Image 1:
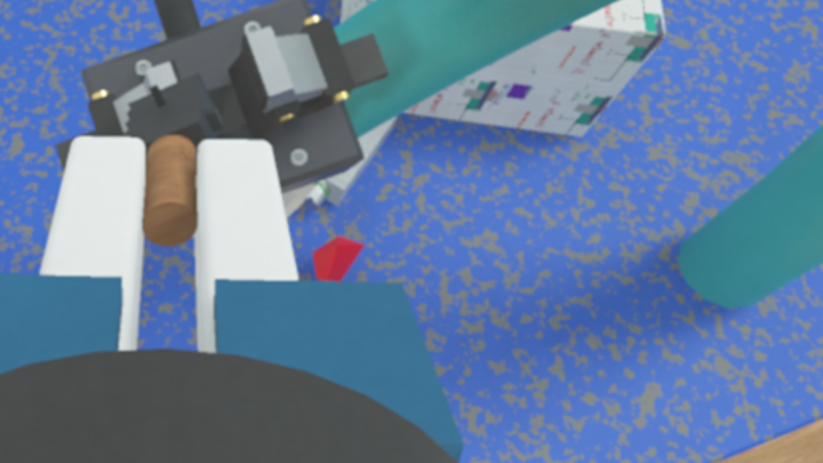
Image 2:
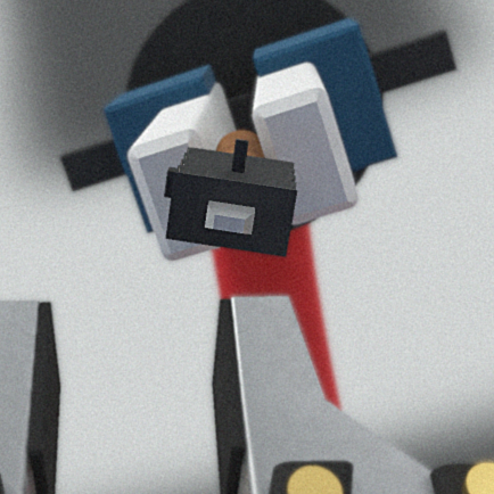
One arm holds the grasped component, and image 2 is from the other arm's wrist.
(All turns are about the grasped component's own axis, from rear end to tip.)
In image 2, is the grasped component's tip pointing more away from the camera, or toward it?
Toward
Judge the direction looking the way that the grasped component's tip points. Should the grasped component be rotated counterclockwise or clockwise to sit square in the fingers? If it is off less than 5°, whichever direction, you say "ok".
Clockwise
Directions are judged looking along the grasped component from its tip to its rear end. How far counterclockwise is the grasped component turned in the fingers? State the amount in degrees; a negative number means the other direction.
-26.3
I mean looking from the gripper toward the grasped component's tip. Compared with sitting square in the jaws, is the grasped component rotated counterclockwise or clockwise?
Counterclockwise
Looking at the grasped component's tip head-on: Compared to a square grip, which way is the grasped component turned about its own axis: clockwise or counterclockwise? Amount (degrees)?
26.3° clockwise
